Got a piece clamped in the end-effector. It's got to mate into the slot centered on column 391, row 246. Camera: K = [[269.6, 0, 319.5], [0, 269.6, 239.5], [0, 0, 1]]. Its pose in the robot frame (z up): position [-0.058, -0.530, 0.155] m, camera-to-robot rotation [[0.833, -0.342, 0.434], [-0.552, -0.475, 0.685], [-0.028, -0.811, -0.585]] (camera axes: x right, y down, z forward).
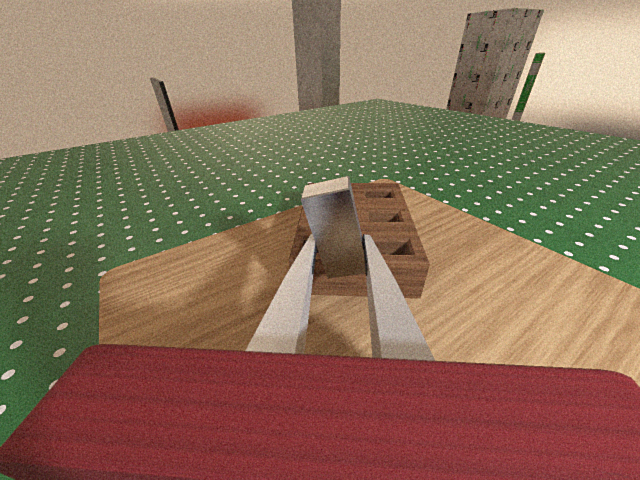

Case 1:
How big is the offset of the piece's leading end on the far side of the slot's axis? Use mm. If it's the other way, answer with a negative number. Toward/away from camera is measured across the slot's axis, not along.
-35.3

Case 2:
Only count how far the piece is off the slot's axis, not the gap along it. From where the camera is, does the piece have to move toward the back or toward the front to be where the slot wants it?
back

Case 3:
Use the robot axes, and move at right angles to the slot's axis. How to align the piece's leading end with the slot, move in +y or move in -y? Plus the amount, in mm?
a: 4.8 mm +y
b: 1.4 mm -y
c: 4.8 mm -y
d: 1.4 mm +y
a

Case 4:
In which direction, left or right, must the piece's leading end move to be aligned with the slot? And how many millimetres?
27.3 mm right

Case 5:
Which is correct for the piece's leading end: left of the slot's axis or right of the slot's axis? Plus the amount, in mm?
27.3 mm left

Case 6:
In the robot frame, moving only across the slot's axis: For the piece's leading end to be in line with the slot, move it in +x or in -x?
+x

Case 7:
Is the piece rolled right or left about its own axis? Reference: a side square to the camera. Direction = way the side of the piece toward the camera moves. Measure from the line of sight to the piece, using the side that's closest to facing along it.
left

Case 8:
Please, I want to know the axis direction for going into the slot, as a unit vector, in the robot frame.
[0.00, 0.00, -1.00]

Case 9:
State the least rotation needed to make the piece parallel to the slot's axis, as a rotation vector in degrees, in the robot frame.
[8, 11, 0]

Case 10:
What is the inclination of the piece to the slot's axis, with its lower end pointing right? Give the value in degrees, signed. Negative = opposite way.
13.3

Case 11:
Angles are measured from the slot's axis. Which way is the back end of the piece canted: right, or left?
It's canted left.

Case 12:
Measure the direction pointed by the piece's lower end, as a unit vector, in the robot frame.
[0.19, -0.14, -0.97]

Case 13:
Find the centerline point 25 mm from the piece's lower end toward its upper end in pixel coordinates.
(339, 236)

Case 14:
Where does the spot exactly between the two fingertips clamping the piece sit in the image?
(340, 236)

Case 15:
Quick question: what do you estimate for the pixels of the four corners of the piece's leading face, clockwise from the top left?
(330, 263), (365, 258), (367, 273), (329, 278)

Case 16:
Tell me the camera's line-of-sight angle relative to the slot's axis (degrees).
53.9

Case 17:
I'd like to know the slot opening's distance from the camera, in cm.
20.3 cm

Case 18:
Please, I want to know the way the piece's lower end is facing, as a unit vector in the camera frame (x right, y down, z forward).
[0.26, 0.79, 0.55]

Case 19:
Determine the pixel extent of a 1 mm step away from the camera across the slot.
0.8

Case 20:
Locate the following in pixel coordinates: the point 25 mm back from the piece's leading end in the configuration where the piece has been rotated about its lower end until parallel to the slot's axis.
(349, 235)

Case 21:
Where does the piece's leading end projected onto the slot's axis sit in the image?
(392, 240)

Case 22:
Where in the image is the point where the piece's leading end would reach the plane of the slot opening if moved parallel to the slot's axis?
(347, 273)
